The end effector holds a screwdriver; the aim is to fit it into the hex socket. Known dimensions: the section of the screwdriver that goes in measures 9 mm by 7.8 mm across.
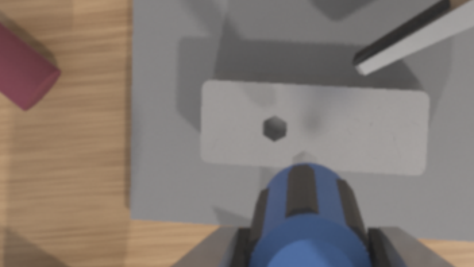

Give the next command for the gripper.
Swing the screwdriver's rear end 2 deg left and 7 deg away from the camera, pivoting on its leading end. Turn it 2 deg clockwise, as seen from its rear end. Move the screwdriver 12.8 mm left and 1.7 mm toward the camera. Then push it straight in.
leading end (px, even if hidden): (304, 163)
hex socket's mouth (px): (274, 128)
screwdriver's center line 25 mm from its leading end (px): (305, 184)
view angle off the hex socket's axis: 17 deg
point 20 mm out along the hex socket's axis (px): (268, 145)
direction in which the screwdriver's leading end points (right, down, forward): [0.00, 0.00, 1.00]
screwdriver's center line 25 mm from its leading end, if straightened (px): (299, 192)
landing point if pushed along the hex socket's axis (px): (308, 143)
